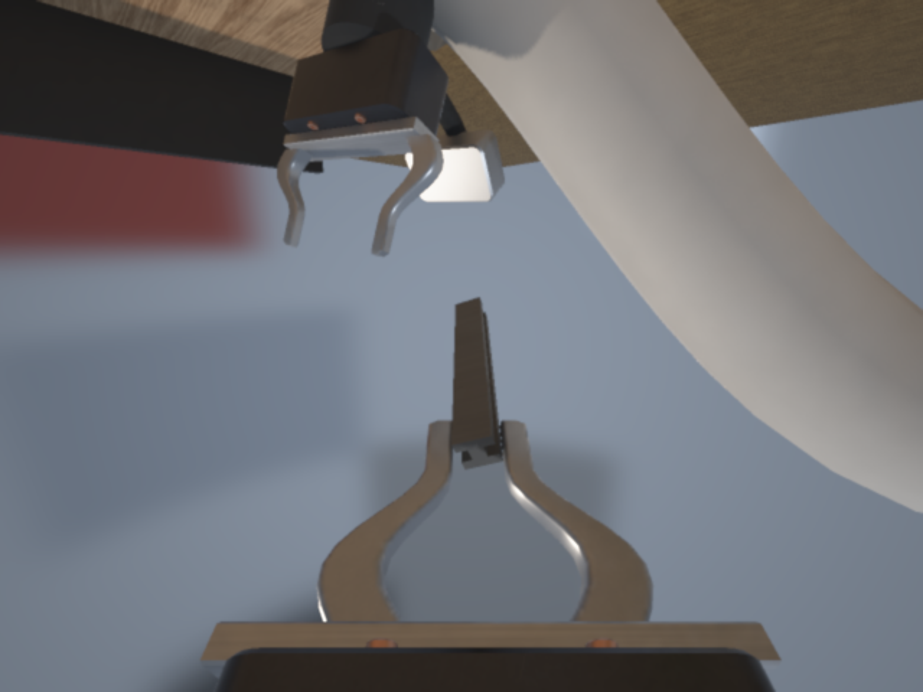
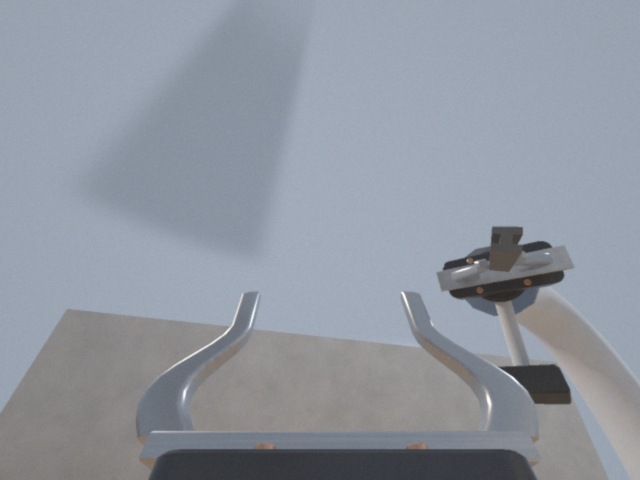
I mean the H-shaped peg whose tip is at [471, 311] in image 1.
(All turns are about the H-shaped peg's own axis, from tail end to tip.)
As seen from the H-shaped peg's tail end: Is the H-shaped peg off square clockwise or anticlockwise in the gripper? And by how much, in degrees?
Anticlockwise, 19.7 degrees
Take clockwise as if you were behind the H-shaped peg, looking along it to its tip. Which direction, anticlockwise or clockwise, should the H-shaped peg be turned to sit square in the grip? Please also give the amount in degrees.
Clockwise, 19.7 degrees
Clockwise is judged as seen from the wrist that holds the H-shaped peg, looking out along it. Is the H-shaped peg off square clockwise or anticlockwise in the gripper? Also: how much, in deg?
Anticlockwise, 19.7 degrees
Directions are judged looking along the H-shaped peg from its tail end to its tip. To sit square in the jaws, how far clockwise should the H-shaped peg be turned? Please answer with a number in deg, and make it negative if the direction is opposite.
19.7
